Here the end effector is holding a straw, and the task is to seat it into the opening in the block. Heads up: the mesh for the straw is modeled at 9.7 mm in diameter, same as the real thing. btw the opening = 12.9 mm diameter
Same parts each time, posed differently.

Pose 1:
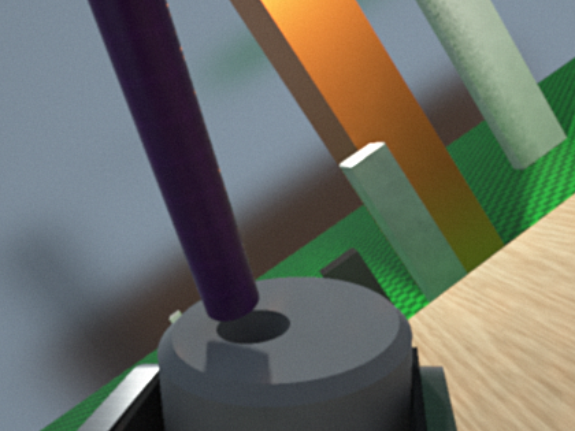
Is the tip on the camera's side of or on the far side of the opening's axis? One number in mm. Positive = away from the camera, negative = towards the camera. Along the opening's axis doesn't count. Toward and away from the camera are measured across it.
3.3
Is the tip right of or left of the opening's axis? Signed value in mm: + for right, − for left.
-3.4
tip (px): x=232, y=302
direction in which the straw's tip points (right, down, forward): [0.13, 0.84, 0.52]
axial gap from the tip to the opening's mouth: 3.3 mm

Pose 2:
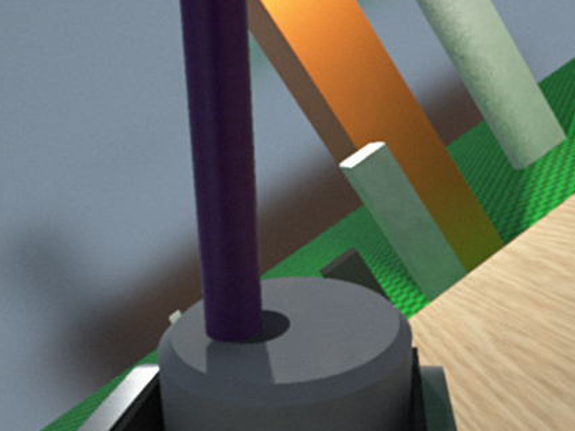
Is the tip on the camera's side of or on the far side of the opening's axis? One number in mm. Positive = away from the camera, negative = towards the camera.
-2.5
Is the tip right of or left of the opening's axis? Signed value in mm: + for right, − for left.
-3.3
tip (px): x=234, y=328
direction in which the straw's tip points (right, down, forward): [-0.02, 0.96, 0.28]
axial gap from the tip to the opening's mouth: 1.3 mm

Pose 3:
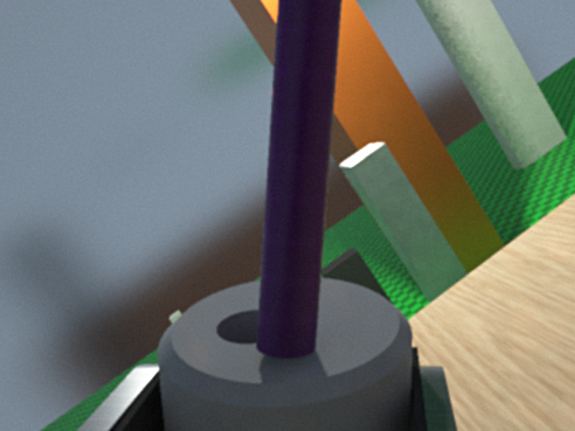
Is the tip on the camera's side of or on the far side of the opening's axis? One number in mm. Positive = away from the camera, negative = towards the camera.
-10.3
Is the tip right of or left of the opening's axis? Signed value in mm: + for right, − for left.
5.3
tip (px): x=286, y=346
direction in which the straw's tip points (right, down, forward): [-0.09, 0.99, 0.13]
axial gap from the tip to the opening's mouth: 1.0 mm

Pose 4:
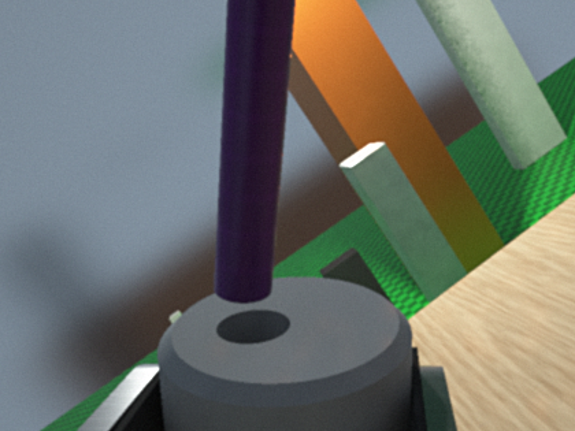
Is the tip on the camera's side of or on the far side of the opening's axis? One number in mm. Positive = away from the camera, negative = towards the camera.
-1.8
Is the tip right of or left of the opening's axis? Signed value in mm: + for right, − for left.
-1.4
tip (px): x=243, y=288
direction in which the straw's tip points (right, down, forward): [-0.14, 0.93, 0.35]
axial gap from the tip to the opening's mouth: 8.1 mm

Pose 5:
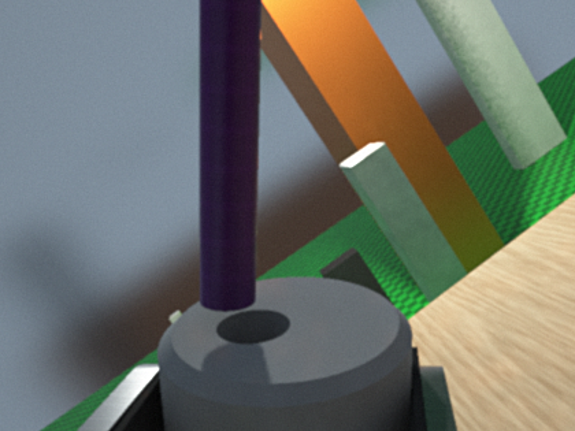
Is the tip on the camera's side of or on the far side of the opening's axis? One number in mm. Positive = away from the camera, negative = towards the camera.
3.0
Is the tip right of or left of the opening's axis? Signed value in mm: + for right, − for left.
-4.2
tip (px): x=227, y=300
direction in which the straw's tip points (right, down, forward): [-0.07, 0.97, 0.24]
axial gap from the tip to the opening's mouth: 4.1 mm

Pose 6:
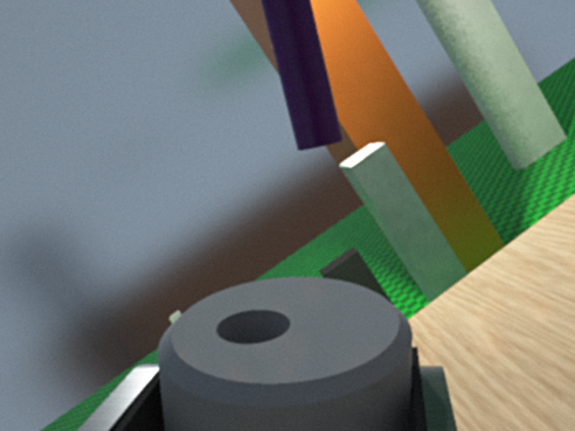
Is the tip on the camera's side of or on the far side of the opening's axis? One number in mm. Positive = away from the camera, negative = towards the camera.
25.0
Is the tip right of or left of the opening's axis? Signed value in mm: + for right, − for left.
13.8
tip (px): x=320, y=145
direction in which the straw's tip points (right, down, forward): [0.21, 0.96, 0.17]
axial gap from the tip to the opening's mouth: 27.6 mm

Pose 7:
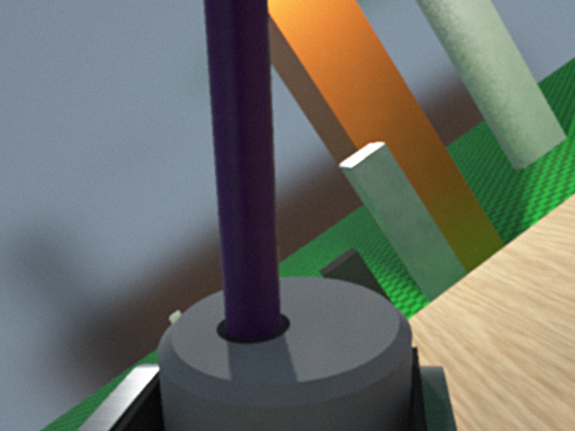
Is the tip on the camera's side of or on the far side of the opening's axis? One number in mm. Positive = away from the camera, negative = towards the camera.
0.0
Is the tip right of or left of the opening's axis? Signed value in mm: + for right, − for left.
0.0
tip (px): x=253, y=325
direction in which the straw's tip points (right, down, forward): [-0.02, 0.96, 0.28]
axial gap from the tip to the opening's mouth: 0.2 mm
